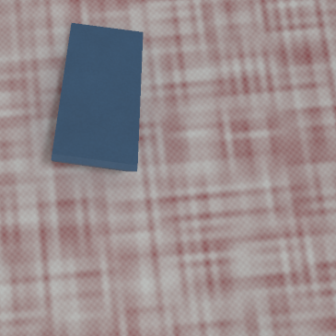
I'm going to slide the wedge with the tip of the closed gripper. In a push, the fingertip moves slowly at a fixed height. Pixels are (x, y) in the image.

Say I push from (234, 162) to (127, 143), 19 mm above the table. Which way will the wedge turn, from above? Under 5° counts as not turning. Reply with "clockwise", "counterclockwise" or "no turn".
clockwise
